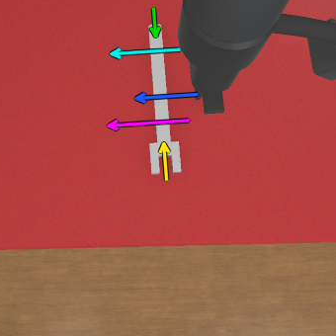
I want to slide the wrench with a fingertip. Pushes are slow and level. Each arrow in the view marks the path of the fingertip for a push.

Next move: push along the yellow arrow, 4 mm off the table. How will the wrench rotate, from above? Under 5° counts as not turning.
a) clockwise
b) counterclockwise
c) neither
c
